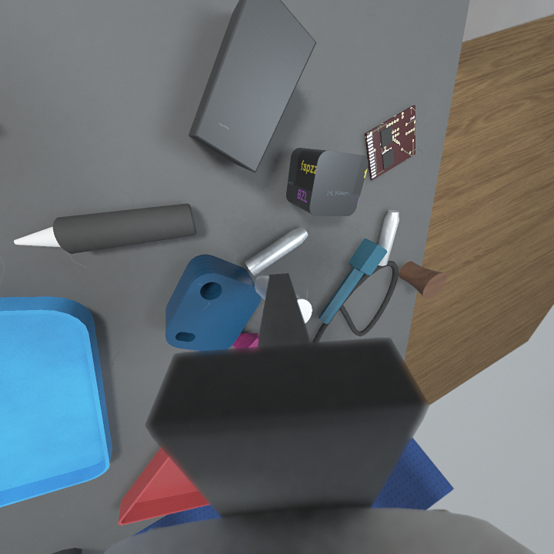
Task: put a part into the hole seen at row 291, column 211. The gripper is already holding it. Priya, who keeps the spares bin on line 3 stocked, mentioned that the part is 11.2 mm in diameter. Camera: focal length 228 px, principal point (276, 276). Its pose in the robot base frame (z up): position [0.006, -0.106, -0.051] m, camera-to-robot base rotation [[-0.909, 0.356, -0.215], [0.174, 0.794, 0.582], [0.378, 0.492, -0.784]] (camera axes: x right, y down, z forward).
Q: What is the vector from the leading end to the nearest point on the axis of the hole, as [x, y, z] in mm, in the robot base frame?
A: [27.0, -1.4, 0.0]

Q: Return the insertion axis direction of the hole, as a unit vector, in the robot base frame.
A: [0.00, 0.00, -1.00]
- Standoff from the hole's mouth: 7 mm

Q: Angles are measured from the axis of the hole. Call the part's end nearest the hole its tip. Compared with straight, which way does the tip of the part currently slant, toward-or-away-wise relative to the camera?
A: Away from the camera

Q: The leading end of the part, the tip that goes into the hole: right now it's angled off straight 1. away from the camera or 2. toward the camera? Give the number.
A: 1
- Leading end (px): (260, 282)
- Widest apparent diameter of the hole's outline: 22 px
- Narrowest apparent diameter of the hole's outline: 18 px
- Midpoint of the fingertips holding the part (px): (280, 296)

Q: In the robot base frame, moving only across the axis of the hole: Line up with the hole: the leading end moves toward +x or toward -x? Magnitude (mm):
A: 27 mm +x
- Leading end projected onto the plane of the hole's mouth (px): (256, 276)

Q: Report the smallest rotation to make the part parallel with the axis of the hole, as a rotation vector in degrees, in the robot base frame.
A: [-15, 5, 0]

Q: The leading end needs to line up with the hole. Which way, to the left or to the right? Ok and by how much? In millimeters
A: 27 mm left

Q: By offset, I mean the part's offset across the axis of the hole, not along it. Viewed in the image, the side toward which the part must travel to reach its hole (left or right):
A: Left
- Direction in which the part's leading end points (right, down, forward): [-0.40, -0.24, 0.89]
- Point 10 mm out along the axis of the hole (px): (214, 301)
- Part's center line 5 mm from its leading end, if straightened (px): (263, 287)
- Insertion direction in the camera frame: [-0.38, -0.49, 0.78]

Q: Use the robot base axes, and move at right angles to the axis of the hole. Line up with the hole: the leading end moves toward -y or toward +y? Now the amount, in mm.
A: 1 mm -y
